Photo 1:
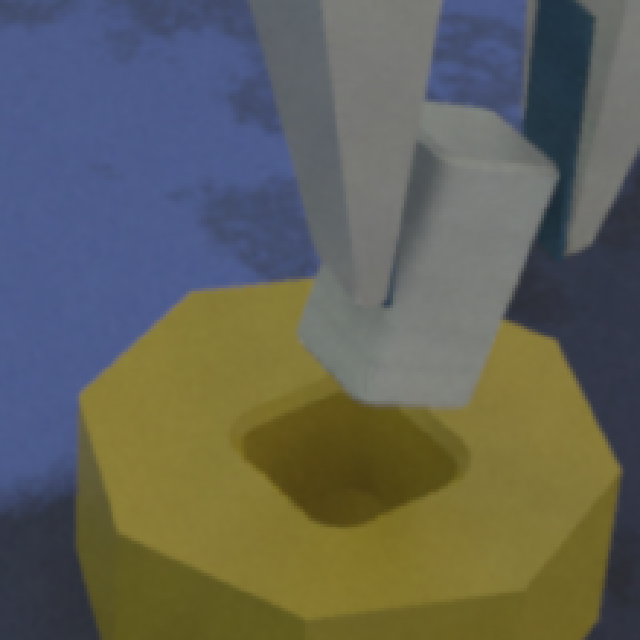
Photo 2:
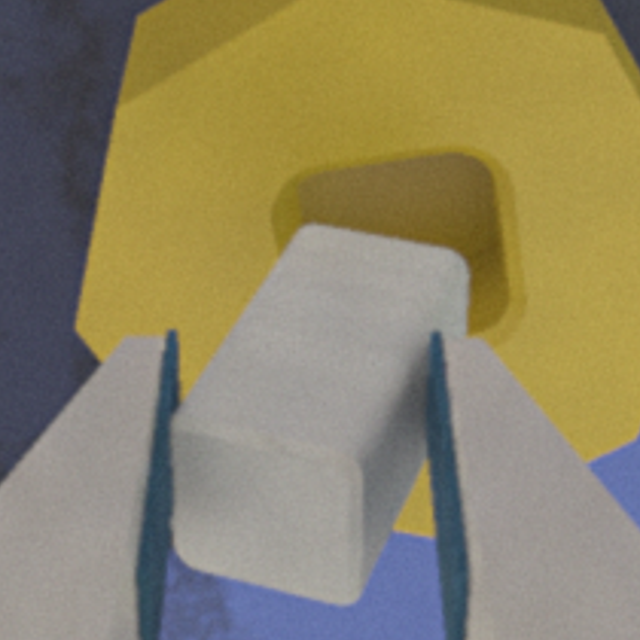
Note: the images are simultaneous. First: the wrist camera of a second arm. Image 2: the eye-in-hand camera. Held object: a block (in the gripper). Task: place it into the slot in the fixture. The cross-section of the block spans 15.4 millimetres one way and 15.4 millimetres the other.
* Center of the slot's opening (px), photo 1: [350, 446]
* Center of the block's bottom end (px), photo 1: [380, 373]
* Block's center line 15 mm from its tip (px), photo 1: [426, 250]
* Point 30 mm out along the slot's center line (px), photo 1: [369, 223]
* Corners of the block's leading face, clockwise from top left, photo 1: [296, 338], [400, 345], [464, 409], [358, 404]
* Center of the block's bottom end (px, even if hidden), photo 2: [382, 306]
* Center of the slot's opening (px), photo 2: [401, 262]
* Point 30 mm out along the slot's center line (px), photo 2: [417, 447]
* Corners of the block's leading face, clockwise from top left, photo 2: [306, 225], [462, 254], [456, 386], [308, 354]
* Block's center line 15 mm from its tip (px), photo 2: [324, 408]
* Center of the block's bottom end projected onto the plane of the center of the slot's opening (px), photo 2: [378, 249]
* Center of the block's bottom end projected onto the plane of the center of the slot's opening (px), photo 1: [373, 449]
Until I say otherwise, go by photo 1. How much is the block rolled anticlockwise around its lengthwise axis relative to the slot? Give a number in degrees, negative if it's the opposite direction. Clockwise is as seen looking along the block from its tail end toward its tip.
-10
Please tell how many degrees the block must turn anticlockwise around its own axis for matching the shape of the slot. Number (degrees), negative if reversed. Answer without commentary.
10
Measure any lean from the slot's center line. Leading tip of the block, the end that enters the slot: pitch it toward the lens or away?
Away
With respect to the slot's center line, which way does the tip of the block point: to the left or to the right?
Left
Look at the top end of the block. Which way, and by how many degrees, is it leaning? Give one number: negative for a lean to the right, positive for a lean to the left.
-14°
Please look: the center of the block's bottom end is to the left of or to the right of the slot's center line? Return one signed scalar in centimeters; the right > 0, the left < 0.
0.3
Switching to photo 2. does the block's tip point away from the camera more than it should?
no
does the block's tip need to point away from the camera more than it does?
yes
